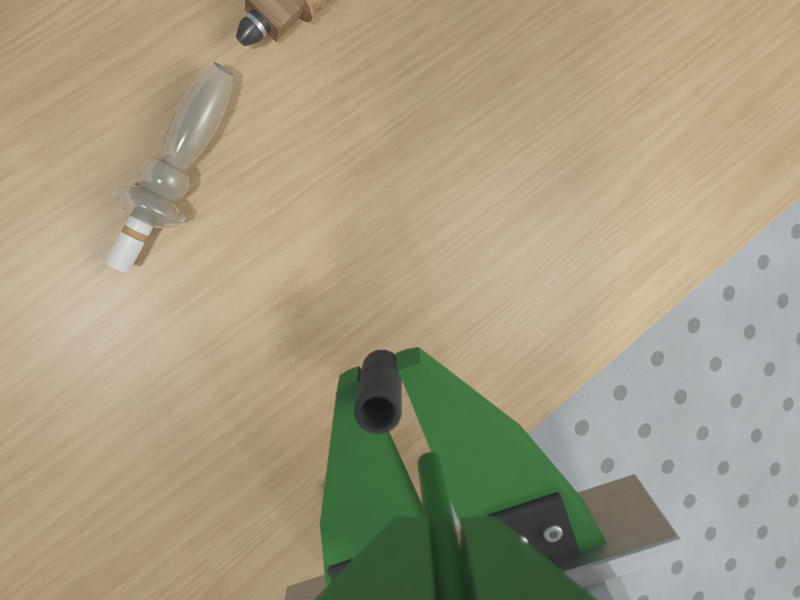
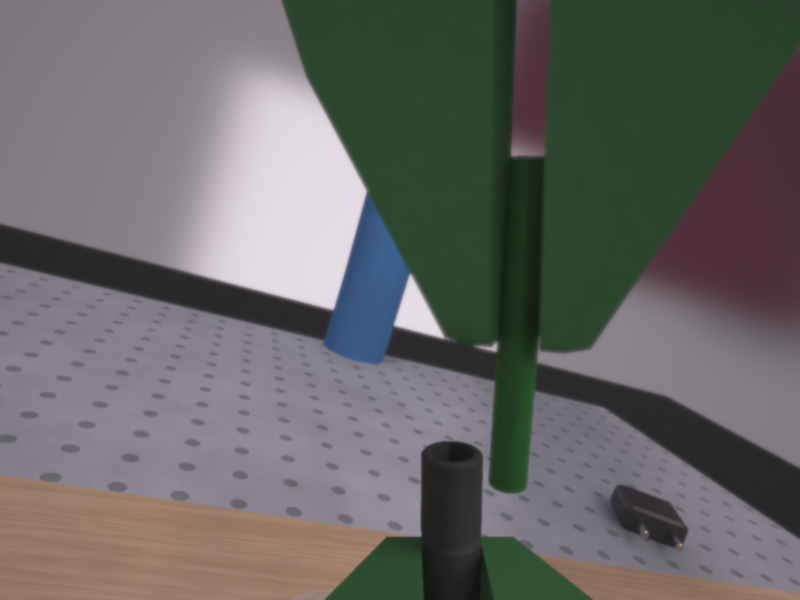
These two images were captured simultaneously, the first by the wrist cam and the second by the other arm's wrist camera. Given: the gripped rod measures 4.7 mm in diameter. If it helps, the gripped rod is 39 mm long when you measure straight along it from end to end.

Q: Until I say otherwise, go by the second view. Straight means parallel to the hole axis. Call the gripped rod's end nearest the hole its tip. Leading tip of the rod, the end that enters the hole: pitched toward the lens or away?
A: Away

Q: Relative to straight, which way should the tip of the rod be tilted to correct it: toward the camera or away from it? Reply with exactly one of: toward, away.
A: toward

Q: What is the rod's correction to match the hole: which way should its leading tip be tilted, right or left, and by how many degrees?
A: Right, 2 degrees

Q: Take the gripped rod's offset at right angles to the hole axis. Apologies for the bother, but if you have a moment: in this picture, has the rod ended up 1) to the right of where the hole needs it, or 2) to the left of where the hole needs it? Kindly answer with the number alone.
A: 1

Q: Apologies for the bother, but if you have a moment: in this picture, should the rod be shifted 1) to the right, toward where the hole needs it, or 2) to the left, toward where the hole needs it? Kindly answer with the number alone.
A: 2

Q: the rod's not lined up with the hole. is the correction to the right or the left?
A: to the left

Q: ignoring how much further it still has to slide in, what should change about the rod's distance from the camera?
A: make it farther

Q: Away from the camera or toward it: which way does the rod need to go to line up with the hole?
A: away
